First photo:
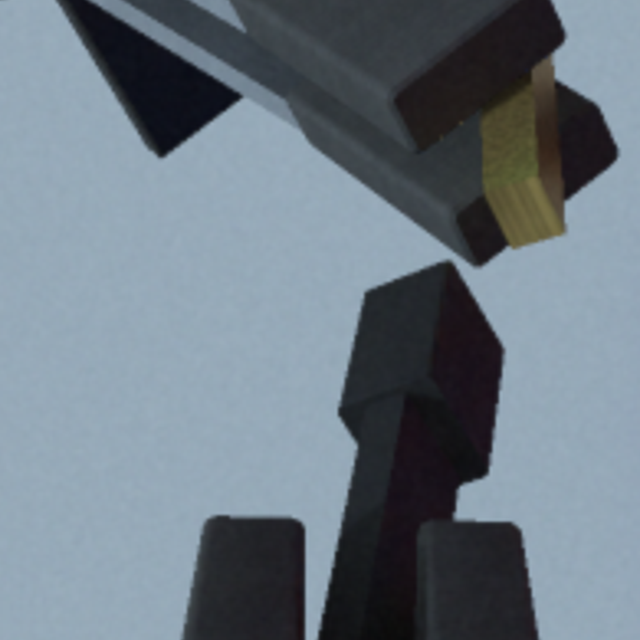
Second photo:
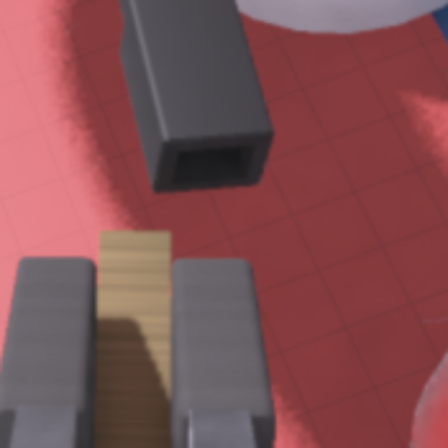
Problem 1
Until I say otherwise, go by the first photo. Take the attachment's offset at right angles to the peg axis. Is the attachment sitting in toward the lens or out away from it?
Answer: out

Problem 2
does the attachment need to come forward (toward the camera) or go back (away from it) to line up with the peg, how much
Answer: forward, 11.2 mm

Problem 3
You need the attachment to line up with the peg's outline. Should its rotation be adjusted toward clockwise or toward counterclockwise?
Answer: It should be adjusted toward clockwise.

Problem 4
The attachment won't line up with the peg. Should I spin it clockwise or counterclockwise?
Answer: Spin it 6.4° clockwise.

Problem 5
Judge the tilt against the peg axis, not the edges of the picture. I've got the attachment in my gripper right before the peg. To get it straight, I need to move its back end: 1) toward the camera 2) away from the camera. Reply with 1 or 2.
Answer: 2

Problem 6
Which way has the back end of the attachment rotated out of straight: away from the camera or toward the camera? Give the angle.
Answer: Toward the camera, 9.8°

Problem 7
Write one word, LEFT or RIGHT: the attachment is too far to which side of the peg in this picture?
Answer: LEFT

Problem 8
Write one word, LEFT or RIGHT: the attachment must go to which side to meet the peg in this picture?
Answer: RIGHT

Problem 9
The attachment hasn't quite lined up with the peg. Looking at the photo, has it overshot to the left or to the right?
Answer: It has overshot to the left.

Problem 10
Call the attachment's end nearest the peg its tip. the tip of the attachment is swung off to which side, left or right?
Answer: right
